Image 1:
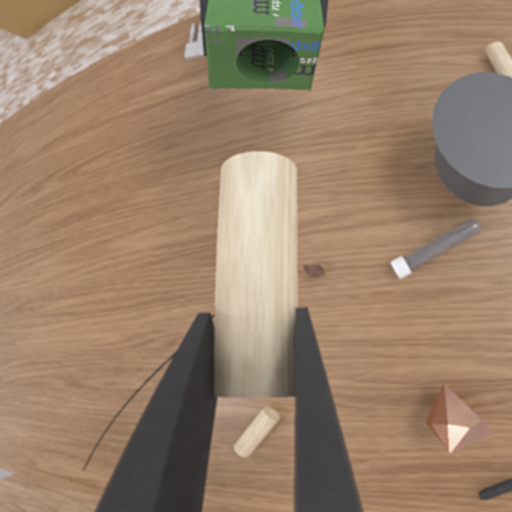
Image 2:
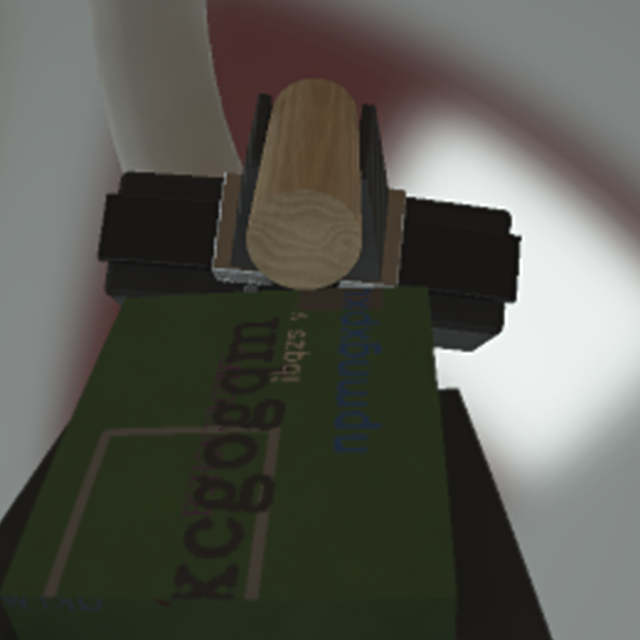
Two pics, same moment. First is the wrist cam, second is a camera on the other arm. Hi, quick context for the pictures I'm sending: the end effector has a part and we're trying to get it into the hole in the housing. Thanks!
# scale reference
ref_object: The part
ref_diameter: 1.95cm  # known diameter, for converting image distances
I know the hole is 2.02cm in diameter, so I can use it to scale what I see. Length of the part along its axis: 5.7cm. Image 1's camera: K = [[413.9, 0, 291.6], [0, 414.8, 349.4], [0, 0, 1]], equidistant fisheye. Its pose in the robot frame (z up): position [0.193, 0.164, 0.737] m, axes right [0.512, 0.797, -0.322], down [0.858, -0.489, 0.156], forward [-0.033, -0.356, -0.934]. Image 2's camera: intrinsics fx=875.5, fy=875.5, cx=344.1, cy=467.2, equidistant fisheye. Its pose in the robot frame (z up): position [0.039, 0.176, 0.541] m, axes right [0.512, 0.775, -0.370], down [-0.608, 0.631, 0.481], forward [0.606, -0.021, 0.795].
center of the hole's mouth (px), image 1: (267, 62)
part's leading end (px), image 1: (259, 171)
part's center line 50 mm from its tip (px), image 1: (256, 365)
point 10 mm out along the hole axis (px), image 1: (267, 82)
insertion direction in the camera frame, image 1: [-0.03, -0.99, 0.15]
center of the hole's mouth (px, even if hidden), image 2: (299, 384)
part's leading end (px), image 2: (303, 241)
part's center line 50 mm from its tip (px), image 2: (313, 130)
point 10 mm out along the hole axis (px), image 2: (304, 341)
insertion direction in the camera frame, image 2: [-0.03, 0.65, -0.76]
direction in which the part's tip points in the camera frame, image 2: [0.00, 0.70, -0.72]
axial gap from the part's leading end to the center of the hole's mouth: 45.5 mm
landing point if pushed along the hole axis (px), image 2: (279, 398)
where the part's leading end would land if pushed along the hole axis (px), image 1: (259, 57)
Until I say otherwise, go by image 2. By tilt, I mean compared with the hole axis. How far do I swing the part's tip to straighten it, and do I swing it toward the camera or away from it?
3°, toward the camera
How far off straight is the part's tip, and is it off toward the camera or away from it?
3°, away from the camera
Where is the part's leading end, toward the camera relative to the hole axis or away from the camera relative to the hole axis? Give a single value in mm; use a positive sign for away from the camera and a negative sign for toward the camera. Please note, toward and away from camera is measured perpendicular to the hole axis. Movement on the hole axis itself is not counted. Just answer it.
2.7
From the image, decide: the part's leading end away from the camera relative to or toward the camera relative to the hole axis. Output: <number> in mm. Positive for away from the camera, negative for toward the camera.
2.7
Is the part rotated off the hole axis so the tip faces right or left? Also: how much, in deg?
right, 2°
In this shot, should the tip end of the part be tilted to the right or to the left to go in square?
It should be tilted to the left.
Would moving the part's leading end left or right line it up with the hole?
right
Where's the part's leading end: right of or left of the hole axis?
left
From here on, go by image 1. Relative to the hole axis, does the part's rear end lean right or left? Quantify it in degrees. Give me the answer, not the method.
left, 1°
